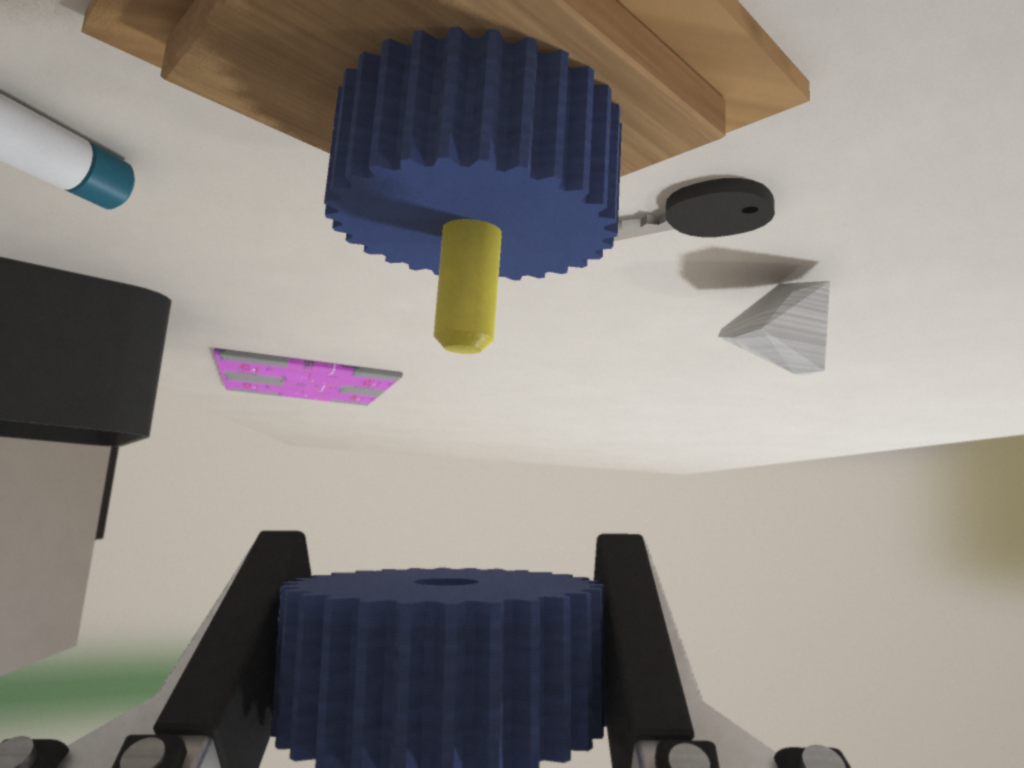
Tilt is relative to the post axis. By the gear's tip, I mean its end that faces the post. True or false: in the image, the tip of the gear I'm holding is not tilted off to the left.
False
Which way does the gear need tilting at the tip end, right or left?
Right
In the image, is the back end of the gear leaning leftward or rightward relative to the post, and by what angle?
Rightward, 3°
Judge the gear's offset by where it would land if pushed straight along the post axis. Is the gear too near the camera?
No
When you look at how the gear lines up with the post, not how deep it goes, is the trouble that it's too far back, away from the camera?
Yes
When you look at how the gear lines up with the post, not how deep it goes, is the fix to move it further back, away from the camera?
No
